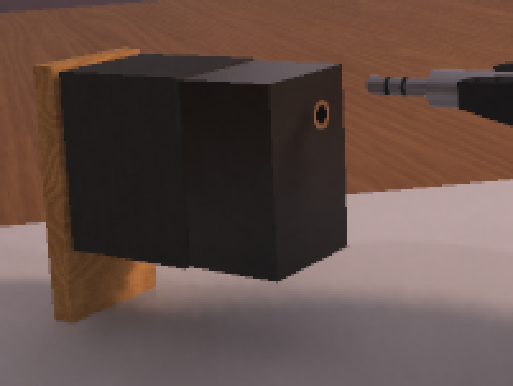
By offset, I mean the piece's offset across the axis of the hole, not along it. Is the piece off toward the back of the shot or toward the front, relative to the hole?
Toward the front

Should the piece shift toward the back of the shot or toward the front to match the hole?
Toward the back

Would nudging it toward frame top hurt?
Yes

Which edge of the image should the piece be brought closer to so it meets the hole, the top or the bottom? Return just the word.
bottom
